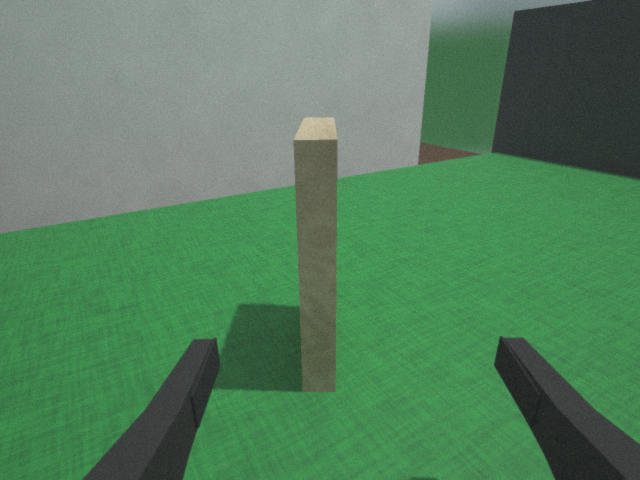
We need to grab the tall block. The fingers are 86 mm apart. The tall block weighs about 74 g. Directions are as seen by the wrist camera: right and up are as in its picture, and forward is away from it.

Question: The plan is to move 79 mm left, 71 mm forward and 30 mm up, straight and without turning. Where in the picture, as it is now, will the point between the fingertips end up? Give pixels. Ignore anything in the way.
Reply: [183, 248]

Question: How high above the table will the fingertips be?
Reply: 58 mm

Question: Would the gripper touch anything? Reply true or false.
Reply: true
